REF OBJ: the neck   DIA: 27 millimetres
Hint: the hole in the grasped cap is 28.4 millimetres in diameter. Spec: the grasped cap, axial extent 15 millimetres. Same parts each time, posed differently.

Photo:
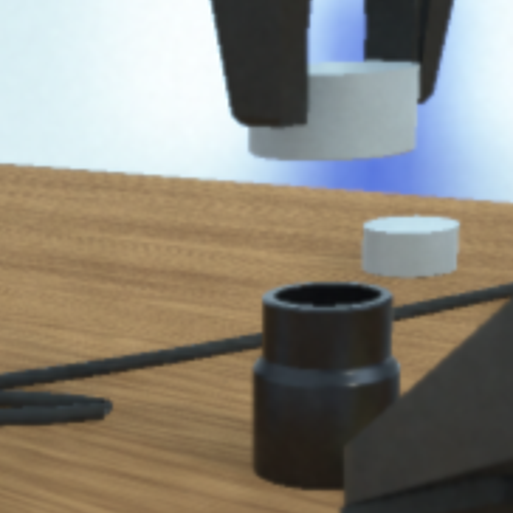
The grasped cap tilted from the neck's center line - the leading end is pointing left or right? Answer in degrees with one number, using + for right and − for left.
0

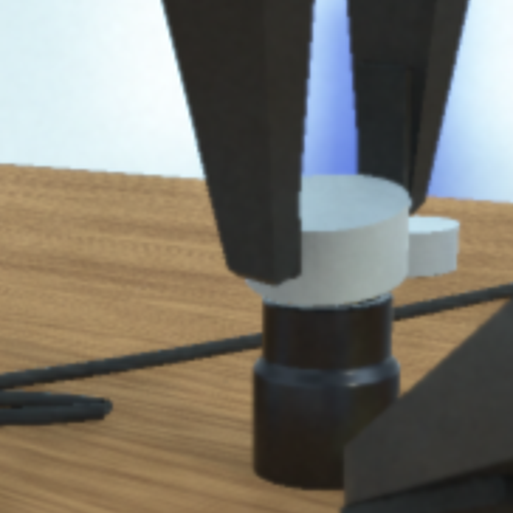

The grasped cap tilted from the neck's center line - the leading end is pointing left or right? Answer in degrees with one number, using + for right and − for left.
1

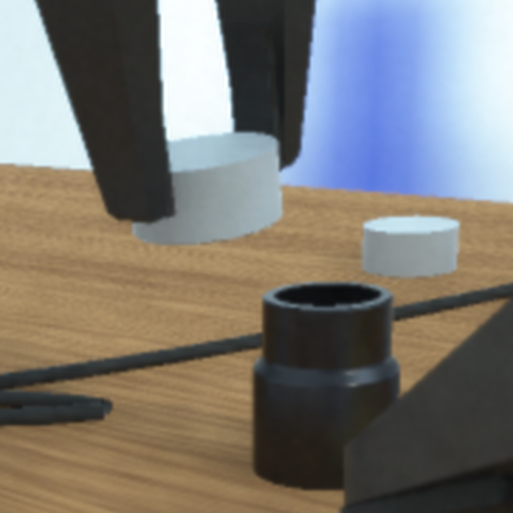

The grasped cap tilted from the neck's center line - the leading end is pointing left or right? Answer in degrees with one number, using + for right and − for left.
5

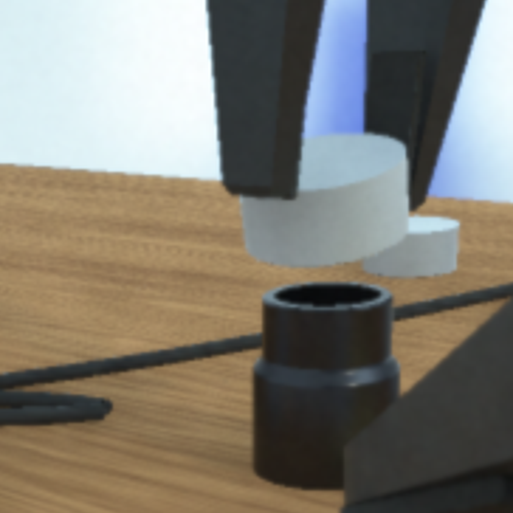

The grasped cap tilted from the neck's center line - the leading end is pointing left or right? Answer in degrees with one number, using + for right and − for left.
5

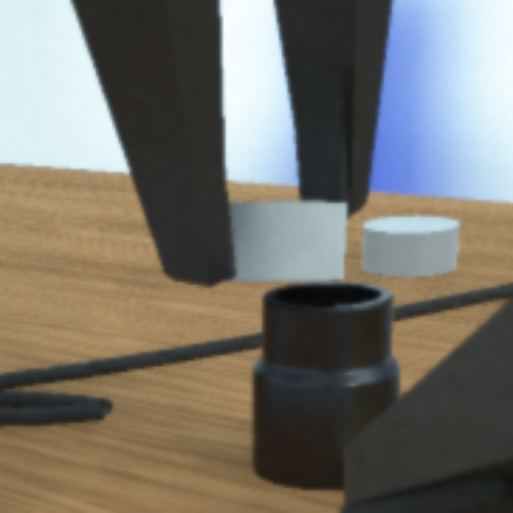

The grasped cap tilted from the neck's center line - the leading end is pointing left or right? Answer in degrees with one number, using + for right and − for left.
-2

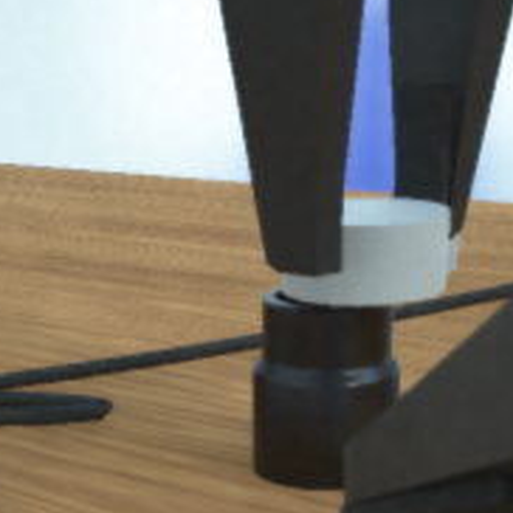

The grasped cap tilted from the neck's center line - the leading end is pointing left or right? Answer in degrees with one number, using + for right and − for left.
0

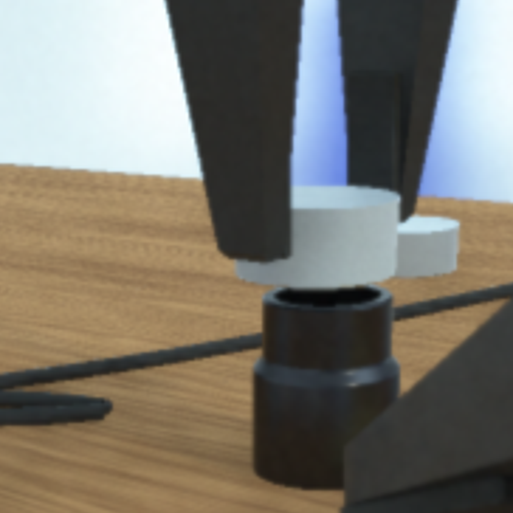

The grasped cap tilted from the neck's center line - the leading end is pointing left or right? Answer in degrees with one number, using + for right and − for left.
-1

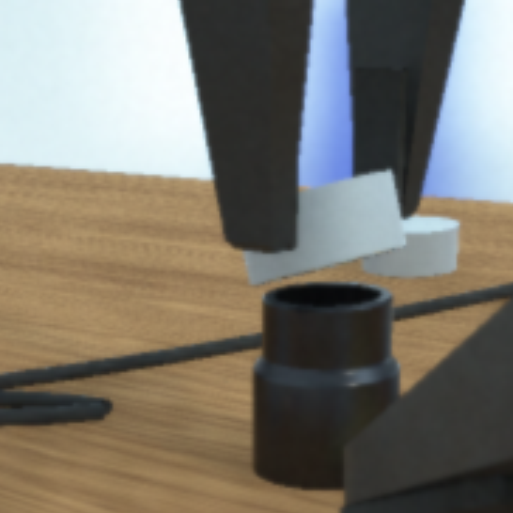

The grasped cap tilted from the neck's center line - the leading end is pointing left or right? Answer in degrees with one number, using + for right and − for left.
13
